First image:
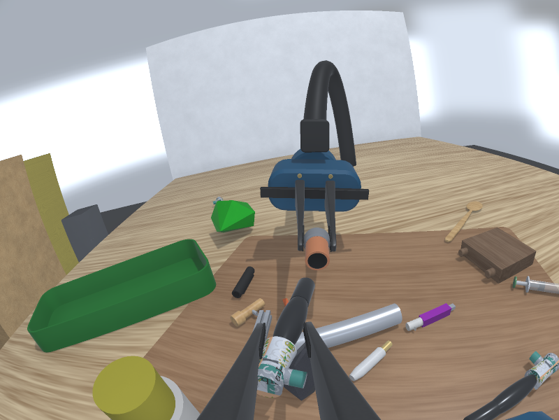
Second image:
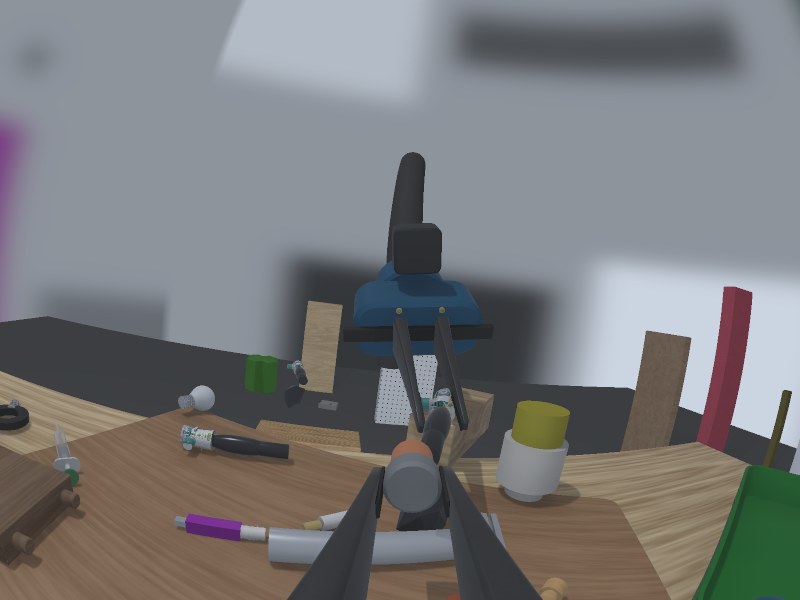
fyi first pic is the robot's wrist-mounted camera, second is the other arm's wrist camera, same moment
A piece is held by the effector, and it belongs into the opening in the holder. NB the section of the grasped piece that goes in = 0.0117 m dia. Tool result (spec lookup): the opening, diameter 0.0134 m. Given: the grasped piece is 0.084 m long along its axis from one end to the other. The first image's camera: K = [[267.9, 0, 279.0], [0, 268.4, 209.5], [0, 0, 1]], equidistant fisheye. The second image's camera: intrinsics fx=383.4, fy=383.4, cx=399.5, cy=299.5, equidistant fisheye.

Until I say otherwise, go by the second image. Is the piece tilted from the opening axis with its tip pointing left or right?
Left
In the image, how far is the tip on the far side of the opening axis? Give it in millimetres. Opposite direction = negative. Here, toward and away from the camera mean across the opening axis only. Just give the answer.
6.9
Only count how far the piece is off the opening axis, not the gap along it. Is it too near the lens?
No
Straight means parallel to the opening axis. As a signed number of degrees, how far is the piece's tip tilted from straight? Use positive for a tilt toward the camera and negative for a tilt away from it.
-7.0°
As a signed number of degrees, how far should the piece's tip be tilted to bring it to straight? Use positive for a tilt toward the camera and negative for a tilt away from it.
+7.0°
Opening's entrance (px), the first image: (317, 261)
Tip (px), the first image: (306, 284)
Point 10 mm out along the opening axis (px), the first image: (317, 269)
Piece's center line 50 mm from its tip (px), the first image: (285, 336)
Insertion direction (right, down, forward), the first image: [0.10, -0.44, 0.89]
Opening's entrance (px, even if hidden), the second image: (411, 458)
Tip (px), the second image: (427, 458)
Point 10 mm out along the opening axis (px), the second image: (411, 451)
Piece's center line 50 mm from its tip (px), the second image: (439, 418)
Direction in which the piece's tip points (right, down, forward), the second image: [-0.21, 0.08, -0.97]
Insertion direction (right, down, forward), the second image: [-0.03, -0.06, -1.00]
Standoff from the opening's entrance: 17.7 mm
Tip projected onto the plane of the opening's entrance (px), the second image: (429, 472)
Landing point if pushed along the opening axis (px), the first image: (306, 268)
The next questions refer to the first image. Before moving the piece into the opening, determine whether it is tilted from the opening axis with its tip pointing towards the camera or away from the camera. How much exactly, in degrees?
Away, 8.1 degrees
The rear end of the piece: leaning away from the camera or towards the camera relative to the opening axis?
Towards
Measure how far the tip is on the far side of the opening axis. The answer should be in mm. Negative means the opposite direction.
6.2
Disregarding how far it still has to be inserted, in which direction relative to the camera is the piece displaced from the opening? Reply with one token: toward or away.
away
